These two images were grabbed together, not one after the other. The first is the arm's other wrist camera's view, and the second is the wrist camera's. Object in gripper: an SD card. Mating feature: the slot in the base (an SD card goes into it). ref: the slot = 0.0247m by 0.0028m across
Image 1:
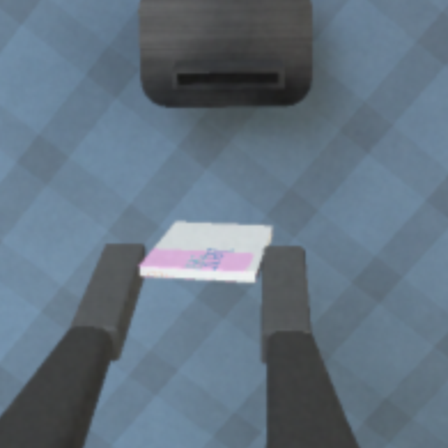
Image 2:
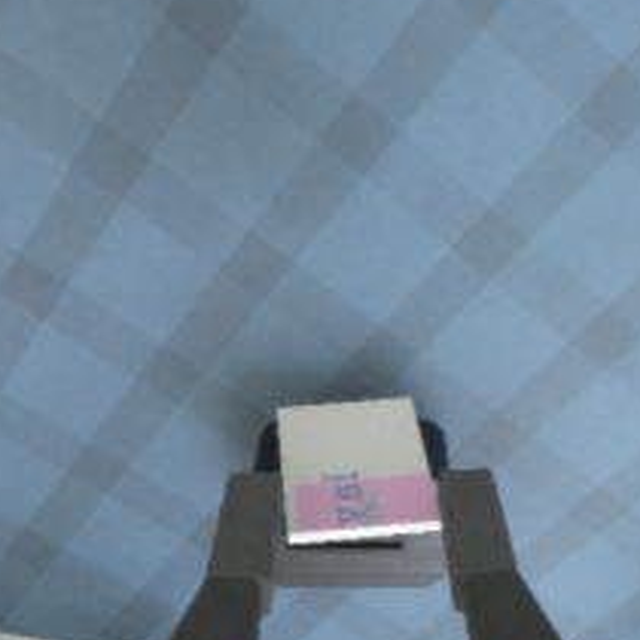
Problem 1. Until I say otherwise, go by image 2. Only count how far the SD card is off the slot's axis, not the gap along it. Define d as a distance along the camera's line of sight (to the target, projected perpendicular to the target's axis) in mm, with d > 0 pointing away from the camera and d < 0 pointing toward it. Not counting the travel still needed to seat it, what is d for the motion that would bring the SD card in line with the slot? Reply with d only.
36.5
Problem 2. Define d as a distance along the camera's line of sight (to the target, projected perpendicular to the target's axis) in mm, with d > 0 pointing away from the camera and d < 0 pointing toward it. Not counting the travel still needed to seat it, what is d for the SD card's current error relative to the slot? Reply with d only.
-36.5
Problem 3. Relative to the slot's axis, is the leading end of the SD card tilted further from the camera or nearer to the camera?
Nearer
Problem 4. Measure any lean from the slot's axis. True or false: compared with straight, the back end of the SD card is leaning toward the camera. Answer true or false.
false
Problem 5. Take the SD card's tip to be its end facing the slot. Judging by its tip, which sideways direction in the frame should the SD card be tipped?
Right
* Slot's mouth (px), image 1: (228, 78)
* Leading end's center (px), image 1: (223, 227)
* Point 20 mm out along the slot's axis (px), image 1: (226, 94)
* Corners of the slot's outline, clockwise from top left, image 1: (177, 73), (279, 72), (279, 83), (177, 84)
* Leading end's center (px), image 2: (344, 406)
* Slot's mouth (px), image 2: (343, 545)
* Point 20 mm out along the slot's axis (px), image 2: (339, 615)
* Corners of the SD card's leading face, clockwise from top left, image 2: (277, 407), (410, 396), (410, 406), (278, 416)
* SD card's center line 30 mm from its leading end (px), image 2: (363, 523)
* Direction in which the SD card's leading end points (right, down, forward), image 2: [-0.12, -0.67, 0.73]
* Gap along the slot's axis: 3.8 mm
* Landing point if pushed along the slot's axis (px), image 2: (345, 395)
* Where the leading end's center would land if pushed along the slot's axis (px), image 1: (224, 222)
